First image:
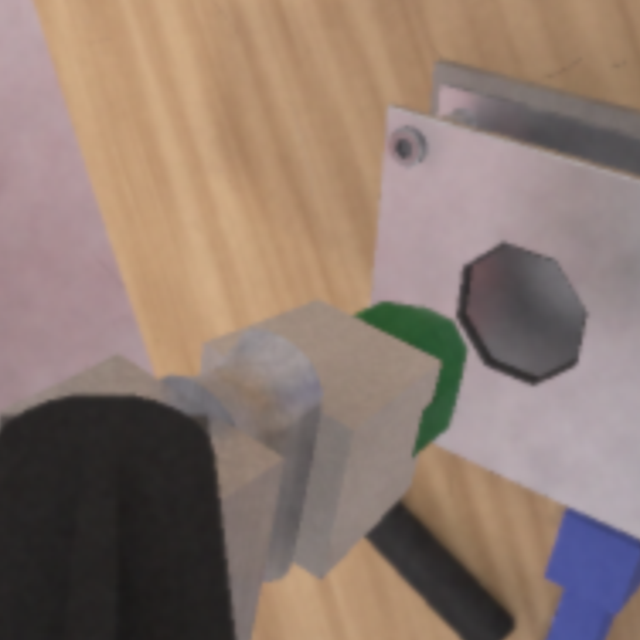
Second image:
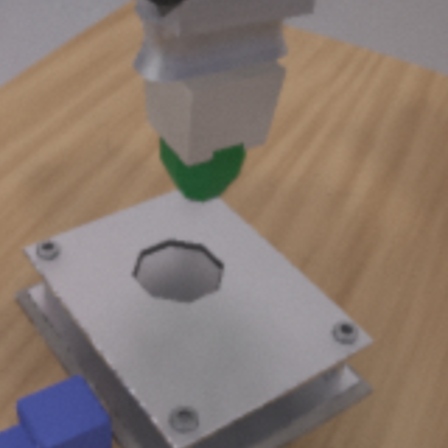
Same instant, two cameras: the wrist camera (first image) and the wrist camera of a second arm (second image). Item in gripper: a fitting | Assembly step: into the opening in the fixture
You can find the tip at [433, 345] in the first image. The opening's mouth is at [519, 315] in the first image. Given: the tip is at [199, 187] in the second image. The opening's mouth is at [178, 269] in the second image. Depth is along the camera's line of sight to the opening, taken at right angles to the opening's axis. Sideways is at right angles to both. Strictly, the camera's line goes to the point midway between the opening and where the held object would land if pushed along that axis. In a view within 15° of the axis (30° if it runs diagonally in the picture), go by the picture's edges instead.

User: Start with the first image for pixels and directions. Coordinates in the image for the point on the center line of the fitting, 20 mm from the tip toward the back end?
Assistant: [350, 405]
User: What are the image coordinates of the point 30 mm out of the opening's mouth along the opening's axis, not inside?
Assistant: [412, 392]
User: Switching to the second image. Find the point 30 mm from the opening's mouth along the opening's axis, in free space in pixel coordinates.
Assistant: [184, 179]
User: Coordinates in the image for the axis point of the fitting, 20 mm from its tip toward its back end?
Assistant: [206, 120]
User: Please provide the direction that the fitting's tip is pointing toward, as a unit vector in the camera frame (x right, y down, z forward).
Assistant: [-0.03, 0.70, 0.72]
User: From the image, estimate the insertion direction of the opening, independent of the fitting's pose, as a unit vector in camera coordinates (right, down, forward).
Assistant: [-0.01, 0.72, 0.70]
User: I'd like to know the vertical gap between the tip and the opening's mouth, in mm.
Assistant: 25.1
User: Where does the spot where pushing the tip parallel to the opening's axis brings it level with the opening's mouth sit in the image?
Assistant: [193, 261]
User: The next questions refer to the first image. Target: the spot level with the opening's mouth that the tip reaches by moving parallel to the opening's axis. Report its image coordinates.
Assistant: [520, 285]
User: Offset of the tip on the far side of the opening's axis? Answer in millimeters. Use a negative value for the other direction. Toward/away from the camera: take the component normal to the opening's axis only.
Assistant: -3.7
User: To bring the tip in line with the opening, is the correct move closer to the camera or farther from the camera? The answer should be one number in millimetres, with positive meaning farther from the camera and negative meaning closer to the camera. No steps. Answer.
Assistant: 3.7
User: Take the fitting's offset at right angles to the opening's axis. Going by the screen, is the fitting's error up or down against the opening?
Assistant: The error is up on the screen.
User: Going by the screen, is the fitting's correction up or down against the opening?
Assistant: The correction is down on the screen.
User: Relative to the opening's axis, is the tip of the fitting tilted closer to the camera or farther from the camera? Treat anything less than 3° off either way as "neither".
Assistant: neither
